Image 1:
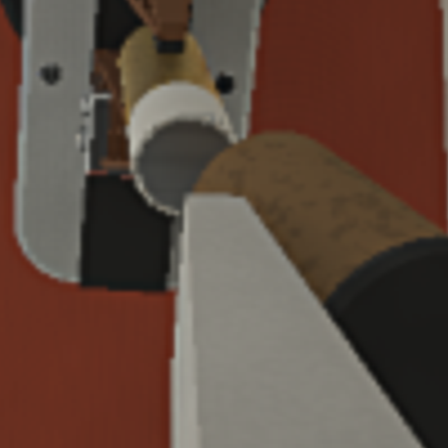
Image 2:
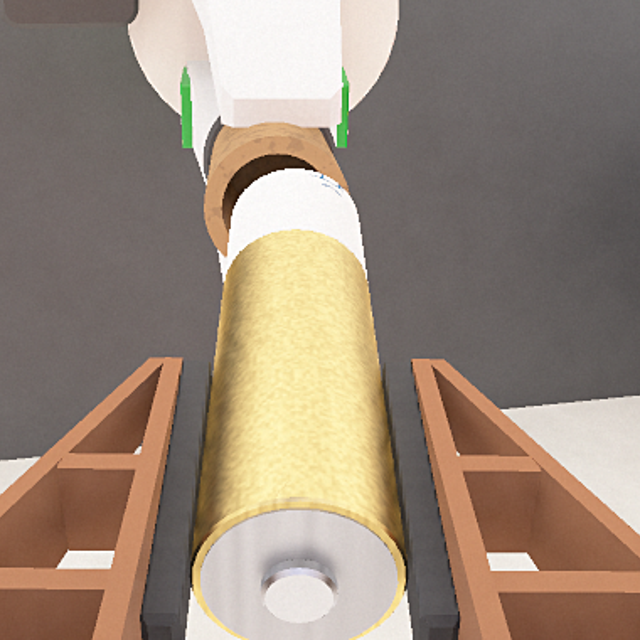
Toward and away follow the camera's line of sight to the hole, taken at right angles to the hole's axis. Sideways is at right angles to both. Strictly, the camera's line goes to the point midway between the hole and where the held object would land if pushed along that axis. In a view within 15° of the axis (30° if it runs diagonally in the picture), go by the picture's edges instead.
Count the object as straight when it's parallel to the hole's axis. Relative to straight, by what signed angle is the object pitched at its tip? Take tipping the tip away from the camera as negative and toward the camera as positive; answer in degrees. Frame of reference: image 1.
+8°
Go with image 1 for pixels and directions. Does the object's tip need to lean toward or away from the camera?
It needs to lean away from the camera.
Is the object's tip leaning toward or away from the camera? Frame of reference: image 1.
It's leaning toward the camera.
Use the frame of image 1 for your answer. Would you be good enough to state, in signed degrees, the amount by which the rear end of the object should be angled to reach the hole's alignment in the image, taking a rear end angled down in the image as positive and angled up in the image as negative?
+11°
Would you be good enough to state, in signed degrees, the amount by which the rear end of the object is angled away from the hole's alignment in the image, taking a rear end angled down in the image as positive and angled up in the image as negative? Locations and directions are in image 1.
-11°
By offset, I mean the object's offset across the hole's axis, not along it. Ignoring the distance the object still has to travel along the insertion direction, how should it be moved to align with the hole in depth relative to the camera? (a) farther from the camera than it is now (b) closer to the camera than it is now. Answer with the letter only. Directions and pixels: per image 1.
a
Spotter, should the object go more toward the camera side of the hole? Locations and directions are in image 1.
No
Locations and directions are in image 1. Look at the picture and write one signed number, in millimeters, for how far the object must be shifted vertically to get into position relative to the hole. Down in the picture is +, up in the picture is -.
-2.9 mm
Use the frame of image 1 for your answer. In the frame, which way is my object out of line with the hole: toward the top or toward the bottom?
bottom
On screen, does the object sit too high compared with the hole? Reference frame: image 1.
No
